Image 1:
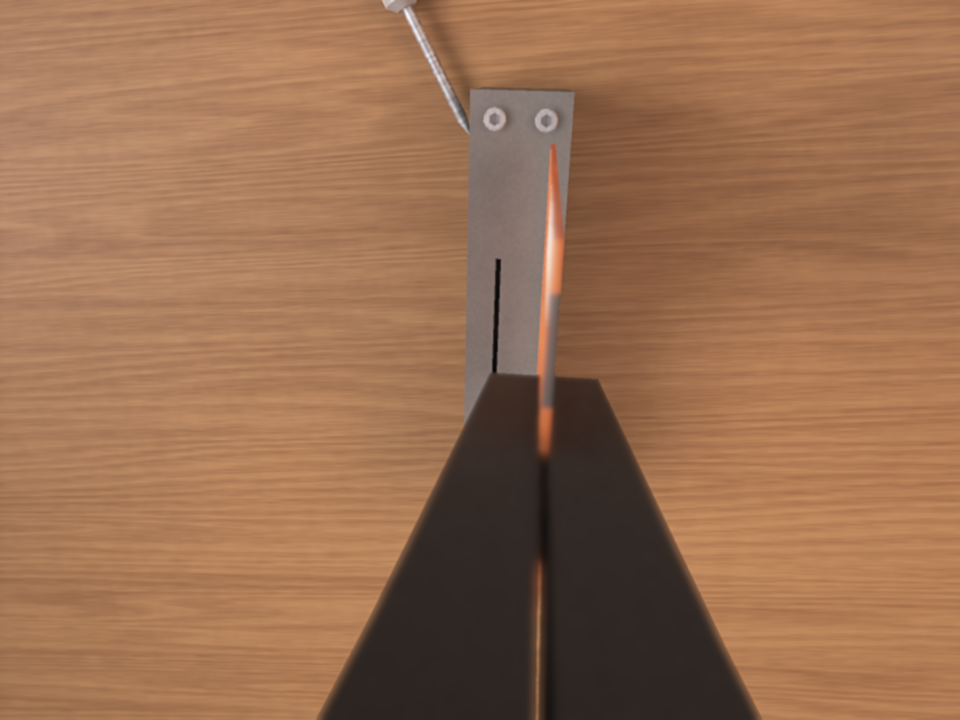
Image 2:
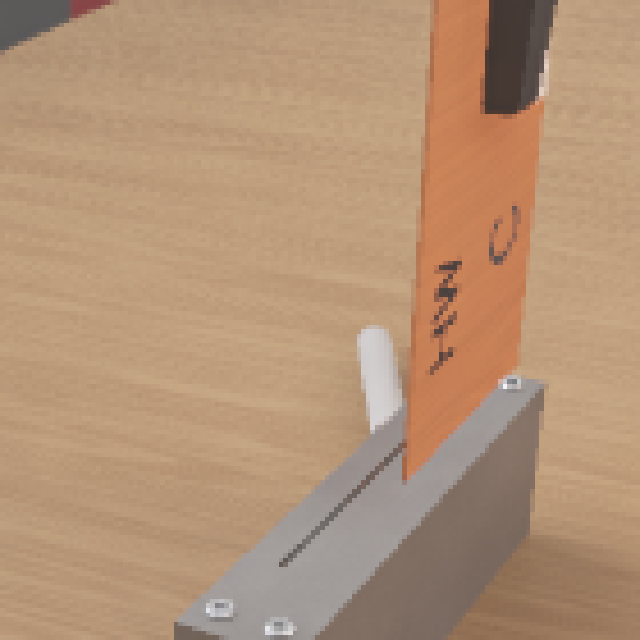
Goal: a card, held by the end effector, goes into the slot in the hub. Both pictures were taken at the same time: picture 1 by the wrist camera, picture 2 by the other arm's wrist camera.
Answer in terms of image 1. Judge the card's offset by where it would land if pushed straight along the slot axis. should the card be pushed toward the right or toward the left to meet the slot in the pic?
toward the left

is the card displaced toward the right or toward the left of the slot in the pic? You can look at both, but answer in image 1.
toward the right

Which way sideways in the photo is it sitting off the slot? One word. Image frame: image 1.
right

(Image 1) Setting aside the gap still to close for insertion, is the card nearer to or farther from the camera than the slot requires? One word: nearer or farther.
nearer

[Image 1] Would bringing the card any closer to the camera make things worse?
Yes

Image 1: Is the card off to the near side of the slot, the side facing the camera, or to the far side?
near
